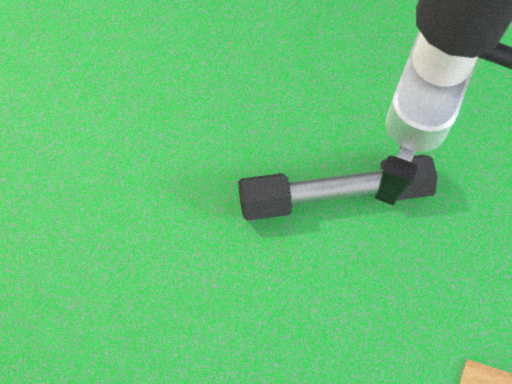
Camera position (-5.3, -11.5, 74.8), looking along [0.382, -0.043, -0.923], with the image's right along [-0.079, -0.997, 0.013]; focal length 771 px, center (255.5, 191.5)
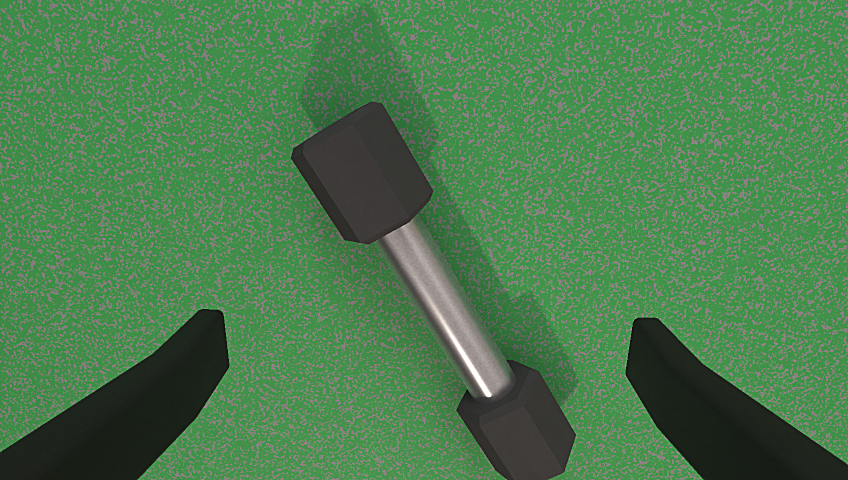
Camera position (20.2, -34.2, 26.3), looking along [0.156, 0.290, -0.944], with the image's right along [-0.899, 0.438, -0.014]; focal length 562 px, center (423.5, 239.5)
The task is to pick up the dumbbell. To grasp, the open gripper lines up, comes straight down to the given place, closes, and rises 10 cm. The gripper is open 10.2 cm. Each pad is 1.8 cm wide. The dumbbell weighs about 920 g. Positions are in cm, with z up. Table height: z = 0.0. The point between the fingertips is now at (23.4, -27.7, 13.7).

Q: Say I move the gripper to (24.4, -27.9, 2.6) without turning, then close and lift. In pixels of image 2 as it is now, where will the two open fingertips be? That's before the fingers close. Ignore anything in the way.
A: (291, 221) and (521, 225)

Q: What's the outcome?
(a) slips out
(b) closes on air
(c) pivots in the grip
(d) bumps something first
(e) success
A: a

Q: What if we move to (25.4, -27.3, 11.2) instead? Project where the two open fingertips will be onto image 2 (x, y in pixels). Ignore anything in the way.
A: (208, 337) and (544, 343)

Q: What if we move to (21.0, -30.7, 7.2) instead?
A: (304, 149) and (603, 154)

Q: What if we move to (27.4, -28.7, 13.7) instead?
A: (78, 370) and (469, 378)

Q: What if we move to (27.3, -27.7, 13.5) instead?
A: (107, 392) and (487, 400)
